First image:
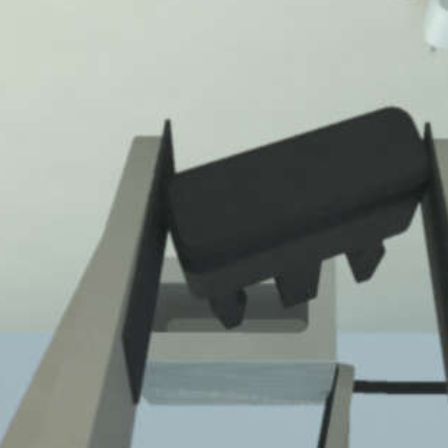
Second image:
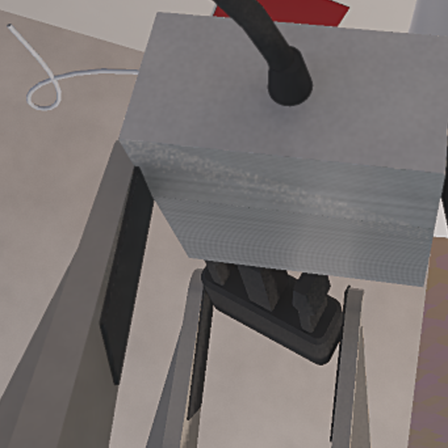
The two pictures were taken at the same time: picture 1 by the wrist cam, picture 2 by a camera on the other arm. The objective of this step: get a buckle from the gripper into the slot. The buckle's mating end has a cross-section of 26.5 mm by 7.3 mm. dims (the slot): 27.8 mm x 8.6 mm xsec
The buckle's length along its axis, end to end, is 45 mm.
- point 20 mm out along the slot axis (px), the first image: [220, 272]
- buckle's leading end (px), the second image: [257, 248]
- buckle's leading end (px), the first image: [292, 281]
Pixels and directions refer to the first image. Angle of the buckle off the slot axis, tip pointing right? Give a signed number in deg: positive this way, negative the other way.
-1
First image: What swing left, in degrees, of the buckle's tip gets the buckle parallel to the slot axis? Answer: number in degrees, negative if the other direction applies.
-1
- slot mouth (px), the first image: [228, 307]
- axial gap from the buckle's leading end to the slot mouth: 17.4 mm
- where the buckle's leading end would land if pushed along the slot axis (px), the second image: [245, 214]
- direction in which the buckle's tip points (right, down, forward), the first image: [-0.04, 0.49, 0.87]
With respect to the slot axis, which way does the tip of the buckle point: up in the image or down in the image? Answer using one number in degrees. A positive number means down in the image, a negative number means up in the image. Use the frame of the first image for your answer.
-1
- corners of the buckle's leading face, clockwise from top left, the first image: [212, 284], [355, 235], [372, 278], [226, 330]
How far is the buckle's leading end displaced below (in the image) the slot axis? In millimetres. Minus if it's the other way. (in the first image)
+0.5
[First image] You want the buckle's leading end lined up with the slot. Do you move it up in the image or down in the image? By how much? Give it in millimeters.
up, 0.5 mm
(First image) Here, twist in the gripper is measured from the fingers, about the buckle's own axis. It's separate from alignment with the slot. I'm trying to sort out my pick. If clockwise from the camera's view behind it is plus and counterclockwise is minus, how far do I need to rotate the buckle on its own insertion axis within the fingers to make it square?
20°
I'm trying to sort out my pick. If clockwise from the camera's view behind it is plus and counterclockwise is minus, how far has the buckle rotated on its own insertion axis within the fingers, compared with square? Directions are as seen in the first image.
-20°
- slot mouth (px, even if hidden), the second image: [312, 218]
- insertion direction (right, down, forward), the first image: [-0.02, 0.51, 0.86]
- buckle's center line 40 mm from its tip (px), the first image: [297, 190]
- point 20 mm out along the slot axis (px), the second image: [319, 258]
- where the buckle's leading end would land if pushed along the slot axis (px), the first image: [292, 310]
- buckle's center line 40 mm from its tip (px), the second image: [275, 311]
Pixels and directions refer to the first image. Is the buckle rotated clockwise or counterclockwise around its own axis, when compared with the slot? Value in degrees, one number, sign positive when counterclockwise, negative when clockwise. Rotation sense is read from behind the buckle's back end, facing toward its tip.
+20
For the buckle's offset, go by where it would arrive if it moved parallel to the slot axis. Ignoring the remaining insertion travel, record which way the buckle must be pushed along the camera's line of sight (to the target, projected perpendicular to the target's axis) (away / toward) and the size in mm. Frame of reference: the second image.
Toward, 4.0 mm
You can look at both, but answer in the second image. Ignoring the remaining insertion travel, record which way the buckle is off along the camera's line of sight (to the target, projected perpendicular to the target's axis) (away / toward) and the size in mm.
Away, 4.0 mm
